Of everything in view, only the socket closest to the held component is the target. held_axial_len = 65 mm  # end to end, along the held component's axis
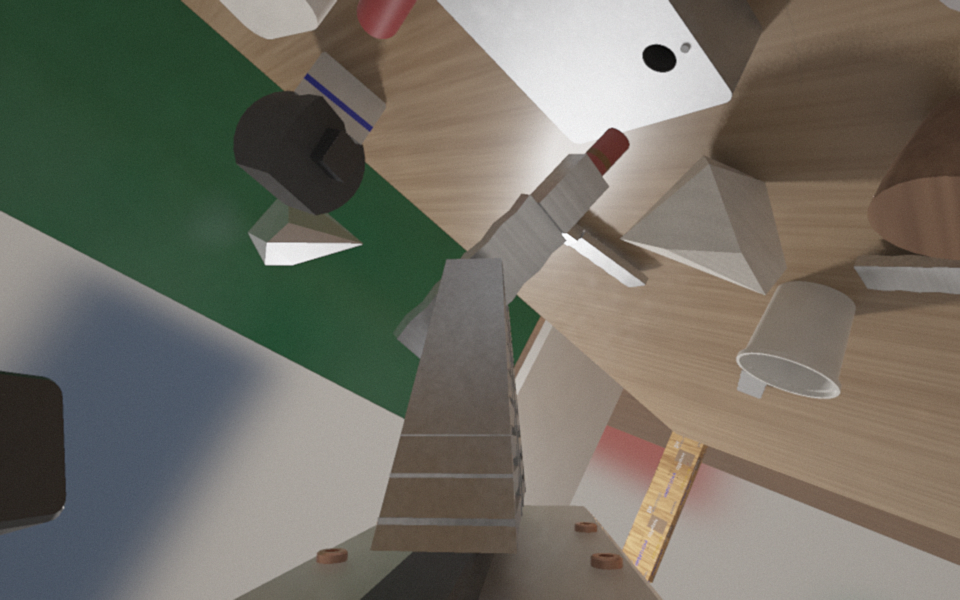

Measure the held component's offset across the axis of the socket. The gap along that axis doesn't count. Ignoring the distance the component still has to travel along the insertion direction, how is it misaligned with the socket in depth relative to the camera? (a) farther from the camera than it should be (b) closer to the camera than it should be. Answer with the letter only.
a
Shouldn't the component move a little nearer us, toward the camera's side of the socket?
Yes
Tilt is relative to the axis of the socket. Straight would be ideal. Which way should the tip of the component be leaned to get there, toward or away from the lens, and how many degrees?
Away from the lens, 7°
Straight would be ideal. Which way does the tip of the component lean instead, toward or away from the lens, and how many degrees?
Toward the lens, 7°
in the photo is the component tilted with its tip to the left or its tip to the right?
right
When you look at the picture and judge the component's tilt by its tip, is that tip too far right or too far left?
The tip is too far right.
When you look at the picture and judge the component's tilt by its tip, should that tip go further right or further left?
The tip should go further left.
